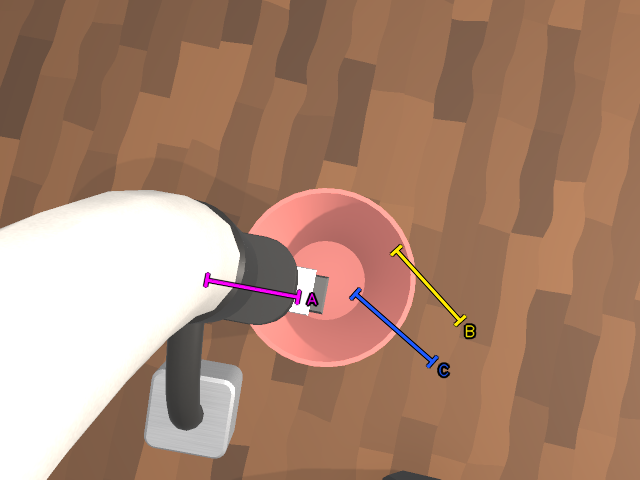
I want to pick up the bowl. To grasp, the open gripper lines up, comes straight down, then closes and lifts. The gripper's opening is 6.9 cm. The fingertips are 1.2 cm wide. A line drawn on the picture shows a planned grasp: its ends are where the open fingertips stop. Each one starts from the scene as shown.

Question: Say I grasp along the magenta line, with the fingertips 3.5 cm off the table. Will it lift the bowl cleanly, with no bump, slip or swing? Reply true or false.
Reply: false

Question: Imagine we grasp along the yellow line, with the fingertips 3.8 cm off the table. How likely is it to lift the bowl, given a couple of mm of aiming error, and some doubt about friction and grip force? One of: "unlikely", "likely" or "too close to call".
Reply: unlikely
